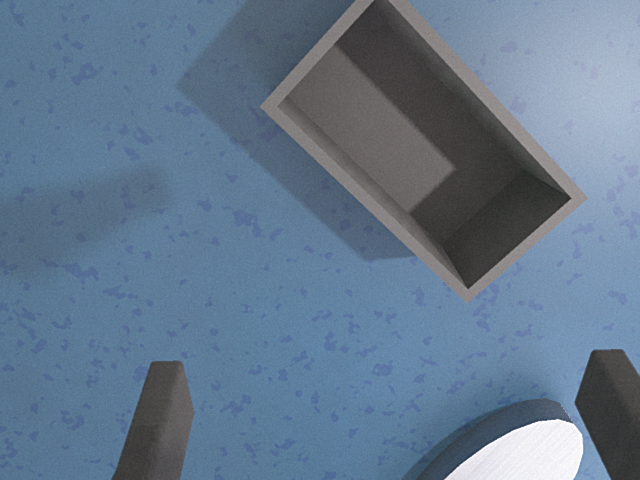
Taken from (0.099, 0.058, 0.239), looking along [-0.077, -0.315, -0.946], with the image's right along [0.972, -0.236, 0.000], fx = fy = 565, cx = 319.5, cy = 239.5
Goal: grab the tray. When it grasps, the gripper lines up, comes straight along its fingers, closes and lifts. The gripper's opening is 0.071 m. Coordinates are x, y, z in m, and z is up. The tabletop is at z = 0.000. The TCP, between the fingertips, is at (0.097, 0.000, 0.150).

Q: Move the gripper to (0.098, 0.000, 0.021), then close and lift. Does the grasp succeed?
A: Yes.

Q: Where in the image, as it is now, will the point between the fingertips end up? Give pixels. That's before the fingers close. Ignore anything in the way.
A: (352, 197)
